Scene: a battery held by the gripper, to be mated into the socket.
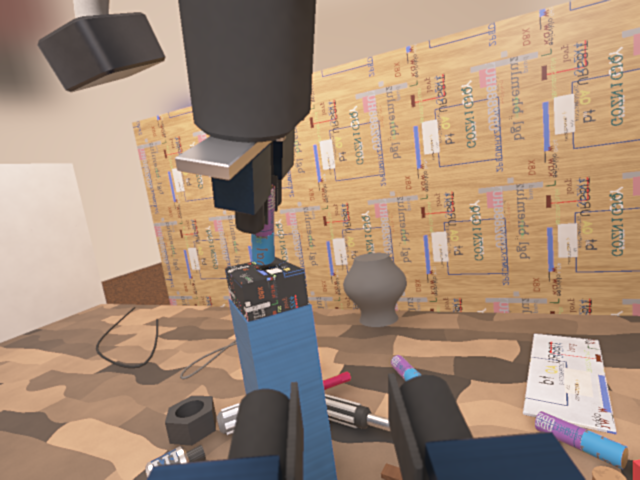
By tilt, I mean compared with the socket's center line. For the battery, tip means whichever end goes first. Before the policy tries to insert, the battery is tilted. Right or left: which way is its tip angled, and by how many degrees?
Left, 6 degrees

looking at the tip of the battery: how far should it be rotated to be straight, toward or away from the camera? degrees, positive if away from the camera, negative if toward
-26°

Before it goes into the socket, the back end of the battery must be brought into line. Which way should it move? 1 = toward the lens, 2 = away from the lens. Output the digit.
2

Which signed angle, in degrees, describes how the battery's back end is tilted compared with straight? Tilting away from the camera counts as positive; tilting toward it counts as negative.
-26°

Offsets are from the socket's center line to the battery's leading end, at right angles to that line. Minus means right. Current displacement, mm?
3 mm
